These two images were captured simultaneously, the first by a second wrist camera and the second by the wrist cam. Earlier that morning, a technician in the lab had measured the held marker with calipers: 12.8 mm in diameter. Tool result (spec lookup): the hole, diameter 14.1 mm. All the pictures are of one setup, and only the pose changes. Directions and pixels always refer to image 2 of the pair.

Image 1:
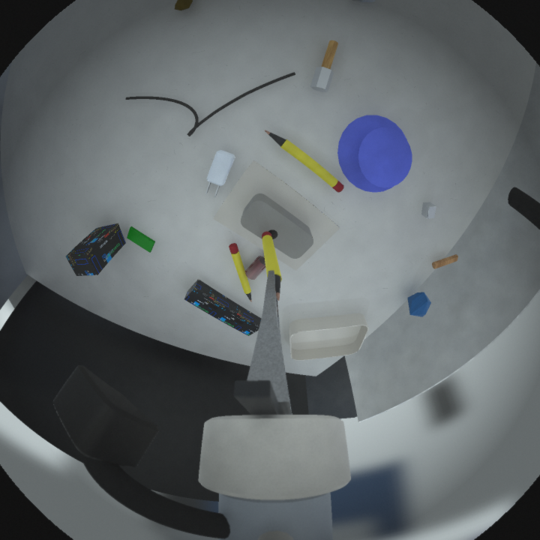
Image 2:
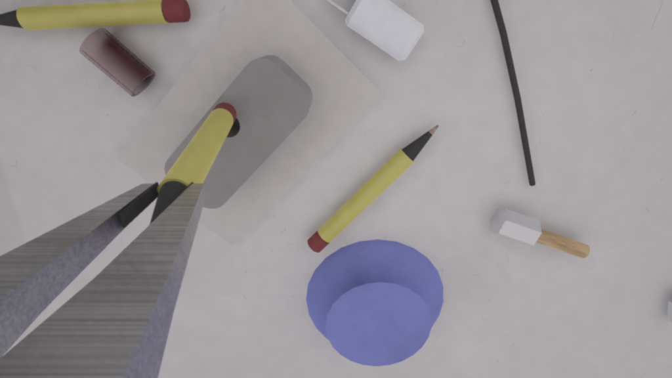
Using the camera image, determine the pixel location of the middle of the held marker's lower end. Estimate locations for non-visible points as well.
[225, 112]

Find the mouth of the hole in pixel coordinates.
[227, 125]

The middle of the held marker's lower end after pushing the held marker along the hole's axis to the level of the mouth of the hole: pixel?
[225, 112]

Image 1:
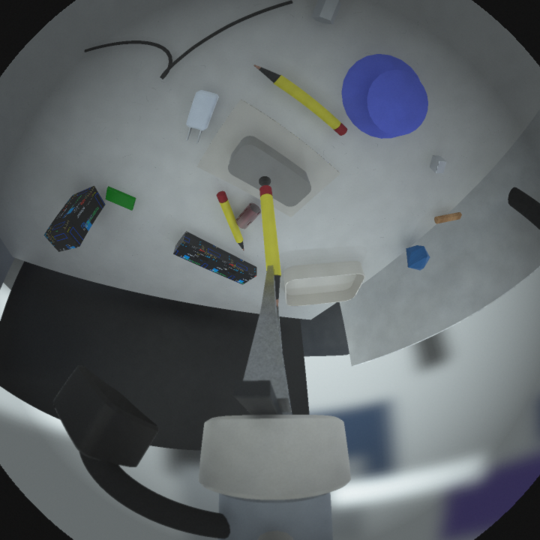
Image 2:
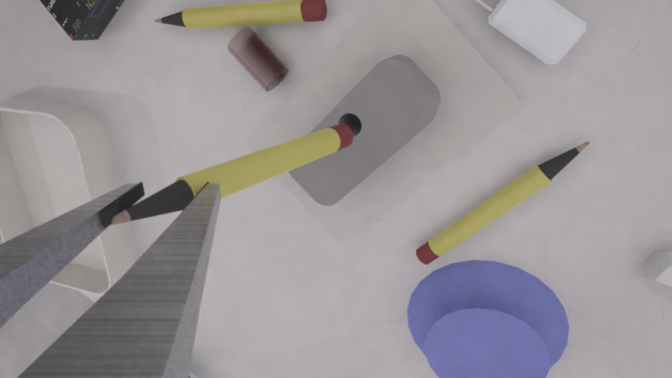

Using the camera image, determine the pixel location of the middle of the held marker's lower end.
[344, 134]

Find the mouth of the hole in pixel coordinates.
[349, 125]

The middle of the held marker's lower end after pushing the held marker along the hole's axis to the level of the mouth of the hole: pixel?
[353, 127]

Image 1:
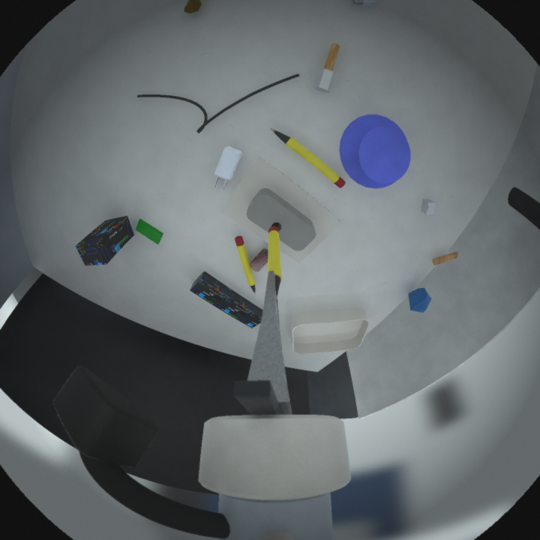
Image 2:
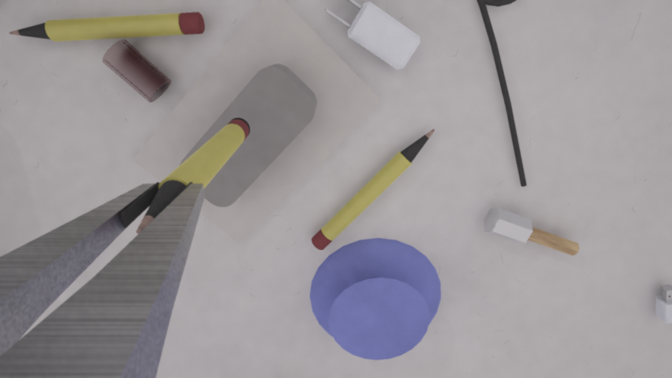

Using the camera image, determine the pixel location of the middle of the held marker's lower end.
[238, 129]

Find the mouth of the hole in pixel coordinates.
[238, 128]

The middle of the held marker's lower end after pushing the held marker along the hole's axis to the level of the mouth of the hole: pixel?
[244, 124]

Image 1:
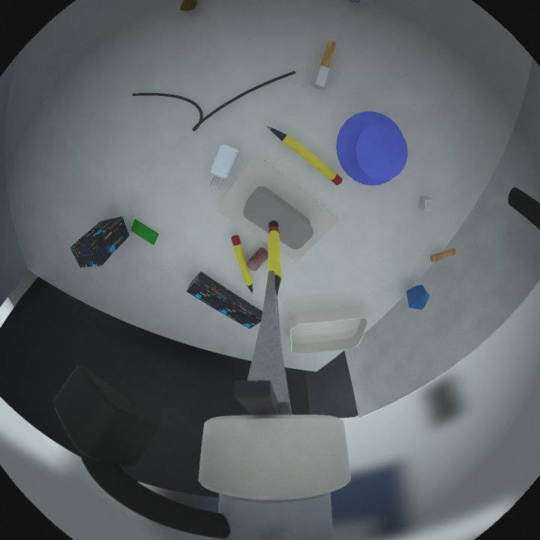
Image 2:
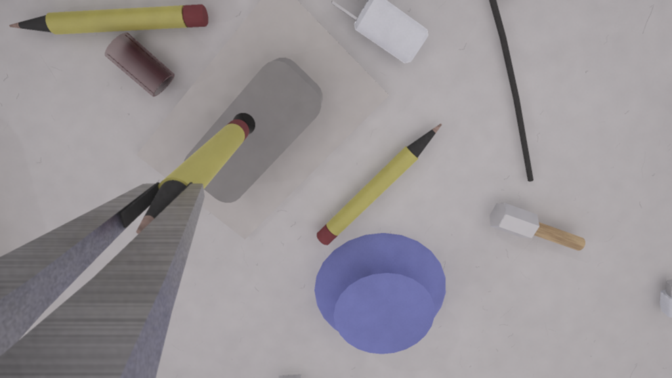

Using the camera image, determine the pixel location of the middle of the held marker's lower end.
[238, 129]

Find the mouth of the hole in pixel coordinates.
[243, 124]

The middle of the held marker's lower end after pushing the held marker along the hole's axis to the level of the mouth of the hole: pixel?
[243, 124]
